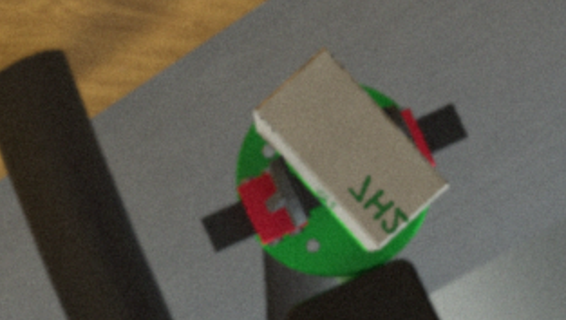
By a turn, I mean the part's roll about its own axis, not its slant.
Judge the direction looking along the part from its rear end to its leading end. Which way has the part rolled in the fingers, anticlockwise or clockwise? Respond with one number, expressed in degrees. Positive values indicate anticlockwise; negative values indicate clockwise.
-17

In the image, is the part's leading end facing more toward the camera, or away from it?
Toward

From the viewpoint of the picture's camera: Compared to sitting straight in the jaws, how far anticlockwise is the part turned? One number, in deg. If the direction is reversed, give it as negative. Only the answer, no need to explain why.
17
